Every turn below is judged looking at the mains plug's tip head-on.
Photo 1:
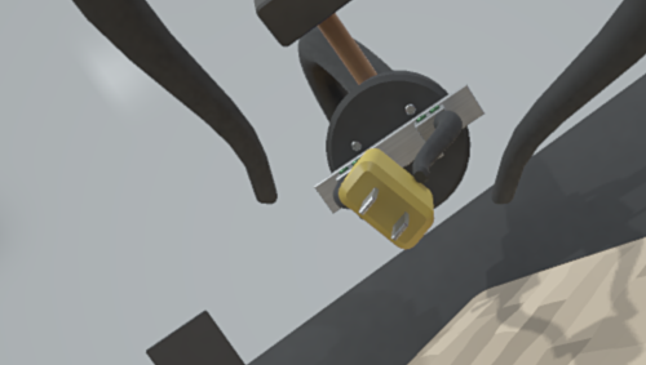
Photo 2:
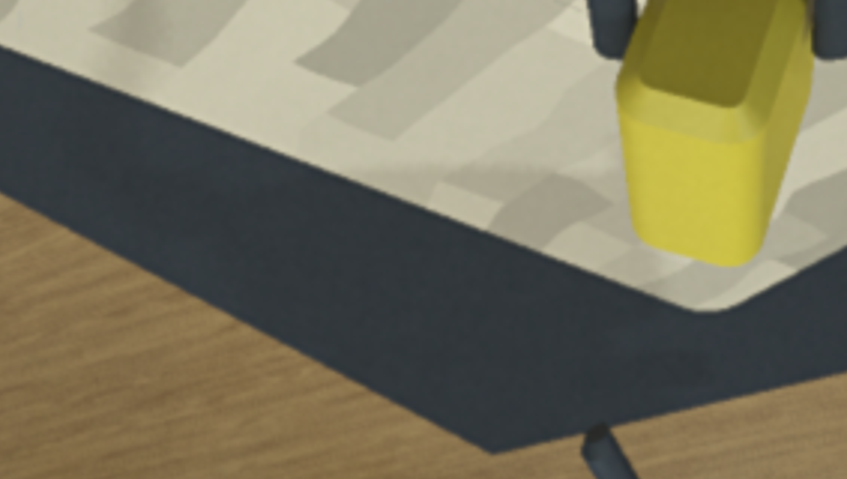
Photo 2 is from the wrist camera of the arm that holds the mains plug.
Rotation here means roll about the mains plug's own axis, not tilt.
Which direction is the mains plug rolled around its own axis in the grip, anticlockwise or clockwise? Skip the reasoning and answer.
Anticlockwise
